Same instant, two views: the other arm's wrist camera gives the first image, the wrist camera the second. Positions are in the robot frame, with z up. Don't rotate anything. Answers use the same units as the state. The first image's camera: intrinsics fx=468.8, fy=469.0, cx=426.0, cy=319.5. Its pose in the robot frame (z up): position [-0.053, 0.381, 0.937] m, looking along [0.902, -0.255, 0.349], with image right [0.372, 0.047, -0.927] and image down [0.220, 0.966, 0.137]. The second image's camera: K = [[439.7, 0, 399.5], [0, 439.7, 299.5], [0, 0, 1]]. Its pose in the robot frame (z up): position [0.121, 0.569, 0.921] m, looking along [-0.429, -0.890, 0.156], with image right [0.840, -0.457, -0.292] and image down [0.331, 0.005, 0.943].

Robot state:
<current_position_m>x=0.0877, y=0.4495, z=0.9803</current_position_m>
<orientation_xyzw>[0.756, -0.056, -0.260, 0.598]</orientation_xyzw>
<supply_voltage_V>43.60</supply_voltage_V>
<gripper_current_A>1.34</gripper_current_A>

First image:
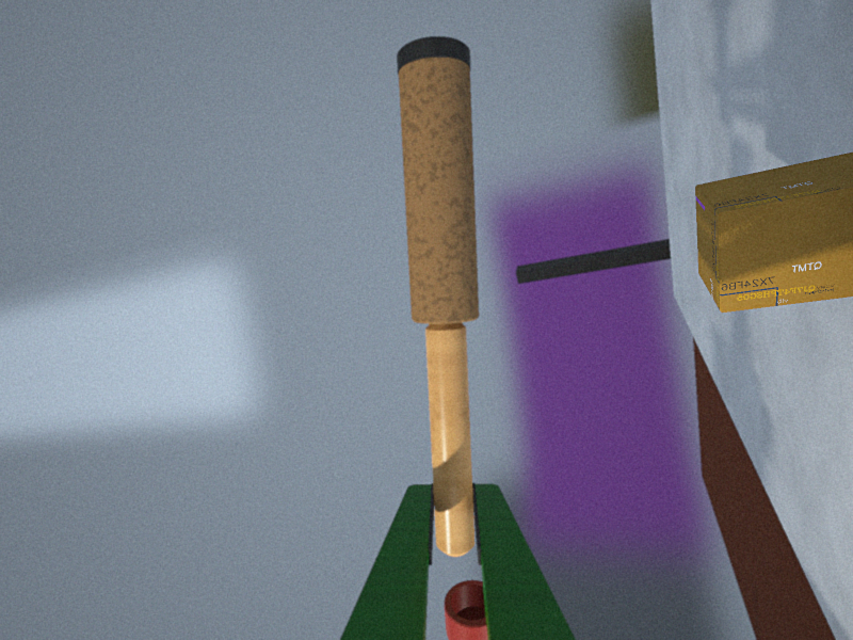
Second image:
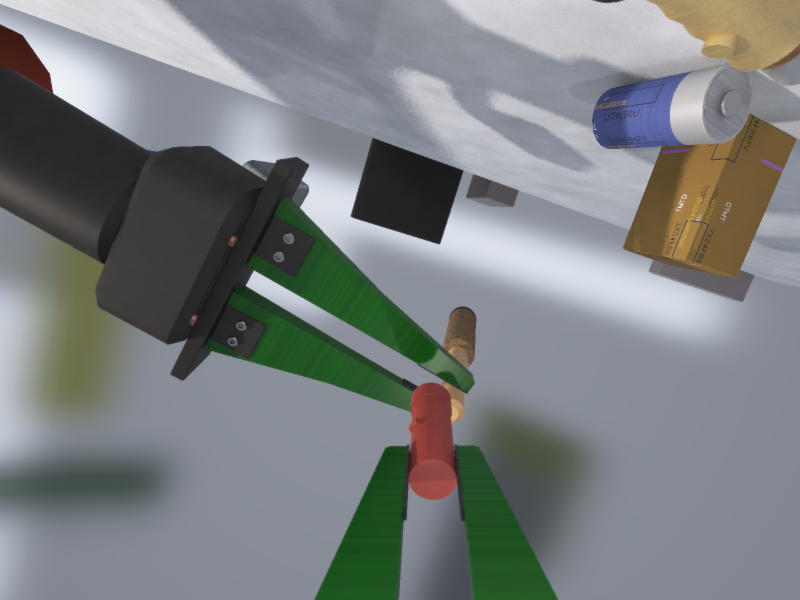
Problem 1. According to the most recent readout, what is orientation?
[0.756, -0.056, -0.260, 0.598]

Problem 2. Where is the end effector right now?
x=0.0877, y=0.4495, z=0.9803

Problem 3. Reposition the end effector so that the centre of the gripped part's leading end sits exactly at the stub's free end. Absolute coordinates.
x=0.0932, y=0.4387, z=0.9859
